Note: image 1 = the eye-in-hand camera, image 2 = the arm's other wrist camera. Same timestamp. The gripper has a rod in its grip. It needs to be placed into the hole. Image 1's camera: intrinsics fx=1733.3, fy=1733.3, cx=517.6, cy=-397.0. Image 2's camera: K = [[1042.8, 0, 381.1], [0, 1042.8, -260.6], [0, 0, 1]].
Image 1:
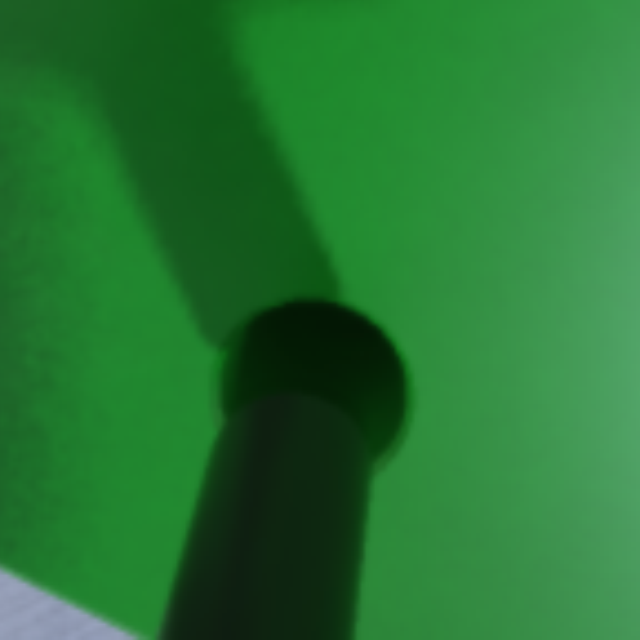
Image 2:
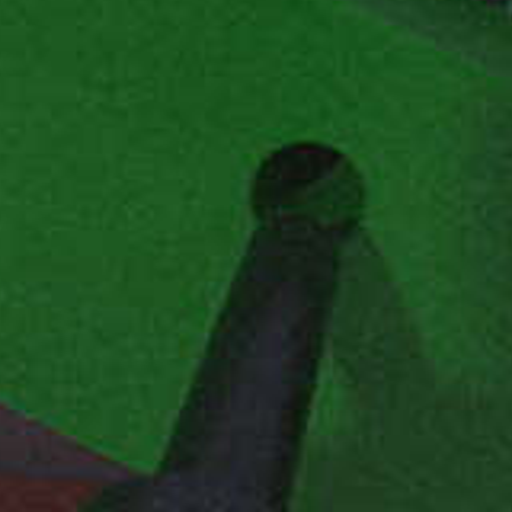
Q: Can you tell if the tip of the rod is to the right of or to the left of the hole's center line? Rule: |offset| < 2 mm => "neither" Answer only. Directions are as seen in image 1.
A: neither

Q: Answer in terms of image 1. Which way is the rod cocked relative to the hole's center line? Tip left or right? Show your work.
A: Tip at (289, 473)
10 mm back along its center line: (264, 603)
If it were straight, that would be at (250, 605)
The difference has a component of 12.3 px right
At about 23.04 px/mm, that's 12.3 / 23.04 = 0.5 mm
Its rear end leans asin(0.5 / 10) = 3° that way, so its tip points left
Answer: Left

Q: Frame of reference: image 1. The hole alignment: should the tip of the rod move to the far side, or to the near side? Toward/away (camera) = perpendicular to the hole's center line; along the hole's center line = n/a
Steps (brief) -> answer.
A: Image 1: tip at (289, 473), hole at (311, 395)
Image 2: tip at (292, 262), hole at (307, 201)
Let g be the gap along the axis, d the offset away from image 1's camera, and s the offset to the right in image 1
s ≈ 0.1 mm
In image 1 it looks 3.6 mm out along the axis: 0.5 g + 0.87 d = 3.6
In image 2 it looks 4.7 mm out along the axis: 0.48 g - 0.88 d - 0.07 s = 4.7
Solving: g = 8.5 mm, d = -0.7 mm
Answer: Far side
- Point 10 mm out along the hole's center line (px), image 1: (279, 504)
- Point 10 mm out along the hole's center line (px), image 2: (293, 265)
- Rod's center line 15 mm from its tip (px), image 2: (252, 390)
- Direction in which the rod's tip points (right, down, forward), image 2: [0.10, -0.08, 0.99]
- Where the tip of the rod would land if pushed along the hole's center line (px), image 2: (304, 208)
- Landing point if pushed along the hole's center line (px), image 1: (316, 384)
